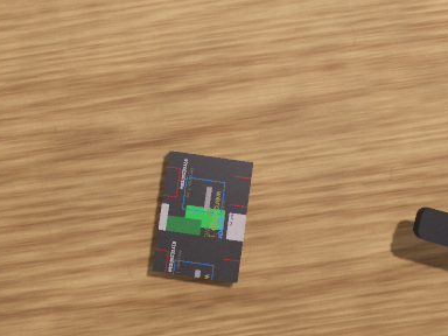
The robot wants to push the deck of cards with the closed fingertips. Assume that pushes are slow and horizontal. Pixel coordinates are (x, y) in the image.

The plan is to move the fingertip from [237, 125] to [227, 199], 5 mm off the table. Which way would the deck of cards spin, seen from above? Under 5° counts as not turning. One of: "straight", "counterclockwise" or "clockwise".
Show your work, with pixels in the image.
In the image, it goes mostly down.
The center of mass is at [203, 215].
The push's line passes right of the center of mass.
Pushing down, right of the center of mass, turns it clockwise.
Answer: clockwise
